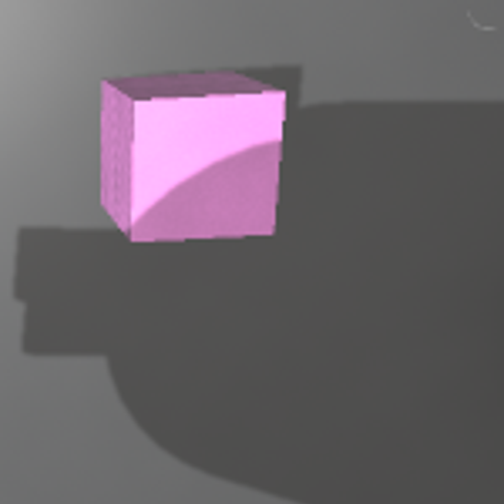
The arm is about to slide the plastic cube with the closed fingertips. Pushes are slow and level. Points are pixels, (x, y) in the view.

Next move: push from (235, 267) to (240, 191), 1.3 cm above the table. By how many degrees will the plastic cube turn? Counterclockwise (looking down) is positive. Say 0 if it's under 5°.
22
